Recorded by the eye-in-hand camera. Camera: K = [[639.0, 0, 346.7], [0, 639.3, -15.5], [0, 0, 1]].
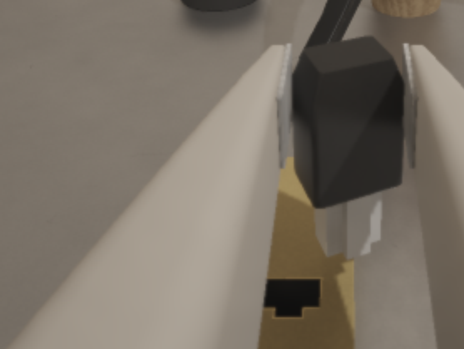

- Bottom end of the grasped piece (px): (347, 237)
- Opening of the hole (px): (290, 293)
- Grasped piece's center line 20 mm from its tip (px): (347, 157)
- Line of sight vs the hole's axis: 42.0°
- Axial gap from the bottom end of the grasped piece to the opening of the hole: 8.1 mm
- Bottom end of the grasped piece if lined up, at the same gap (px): (288, 262)
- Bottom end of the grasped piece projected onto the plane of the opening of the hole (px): (348, 267)

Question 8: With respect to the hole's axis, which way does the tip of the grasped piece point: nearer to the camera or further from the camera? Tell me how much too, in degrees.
Further, 0.2°

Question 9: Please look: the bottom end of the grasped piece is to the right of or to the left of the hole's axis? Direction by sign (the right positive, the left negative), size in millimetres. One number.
+11.9

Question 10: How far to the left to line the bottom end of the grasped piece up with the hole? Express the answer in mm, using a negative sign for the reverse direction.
+11.9

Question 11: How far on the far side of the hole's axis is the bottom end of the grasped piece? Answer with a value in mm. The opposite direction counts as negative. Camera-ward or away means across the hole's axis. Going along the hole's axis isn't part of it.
+5.4

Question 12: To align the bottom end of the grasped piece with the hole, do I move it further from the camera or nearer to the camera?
Nearer

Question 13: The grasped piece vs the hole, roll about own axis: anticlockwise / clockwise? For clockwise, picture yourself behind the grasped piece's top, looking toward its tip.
Anticlockwise
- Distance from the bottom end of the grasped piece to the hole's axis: 13.1 mm
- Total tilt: 0.6°
